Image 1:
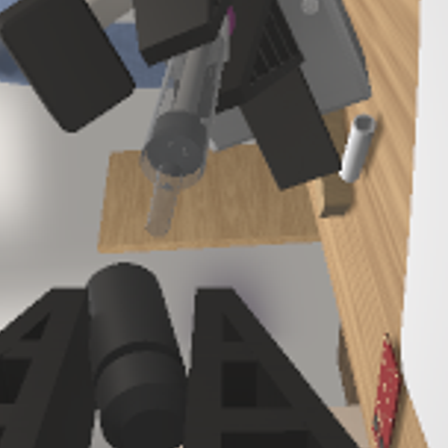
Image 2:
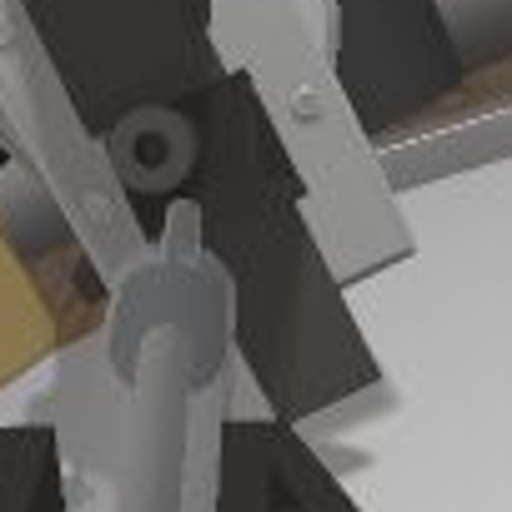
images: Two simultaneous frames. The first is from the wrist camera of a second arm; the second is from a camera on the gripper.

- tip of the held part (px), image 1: (157, 228)
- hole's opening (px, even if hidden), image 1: (122, 297)
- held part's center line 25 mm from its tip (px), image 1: (177, 141)
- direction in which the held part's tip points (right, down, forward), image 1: [-0.08, 0.62, -0.78]
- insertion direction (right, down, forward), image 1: [0.21, 0.48, -0.85]
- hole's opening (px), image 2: (150, 149)
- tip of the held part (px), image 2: (184, 213)
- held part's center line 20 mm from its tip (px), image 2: (172, 305)
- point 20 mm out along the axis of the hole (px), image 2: (134, 156)
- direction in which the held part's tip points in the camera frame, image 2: [0.00, -0.49, 0.87]
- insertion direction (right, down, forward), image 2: [0.00, -0.19, 0.98]
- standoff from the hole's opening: 20 mm
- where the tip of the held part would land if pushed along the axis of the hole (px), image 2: (194, 199)
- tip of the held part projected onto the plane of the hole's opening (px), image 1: (181, 302)

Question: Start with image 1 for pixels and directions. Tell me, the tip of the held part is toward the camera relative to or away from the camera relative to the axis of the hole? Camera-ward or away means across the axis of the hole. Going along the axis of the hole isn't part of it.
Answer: away

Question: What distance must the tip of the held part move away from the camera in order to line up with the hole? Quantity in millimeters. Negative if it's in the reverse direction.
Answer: -3

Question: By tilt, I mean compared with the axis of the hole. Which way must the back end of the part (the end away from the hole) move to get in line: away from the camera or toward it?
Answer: Away from the camera

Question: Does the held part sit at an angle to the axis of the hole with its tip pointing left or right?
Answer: left

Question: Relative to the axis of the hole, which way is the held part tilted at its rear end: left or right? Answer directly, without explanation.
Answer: right

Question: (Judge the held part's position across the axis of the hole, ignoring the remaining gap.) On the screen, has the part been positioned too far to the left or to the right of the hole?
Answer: It has been positioned too far to the right.

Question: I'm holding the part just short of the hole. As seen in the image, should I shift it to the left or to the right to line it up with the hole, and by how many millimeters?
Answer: To the left, 7 mm

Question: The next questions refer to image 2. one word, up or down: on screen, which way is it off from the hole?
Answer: down

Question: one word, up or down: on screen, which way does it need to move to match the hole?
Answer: up
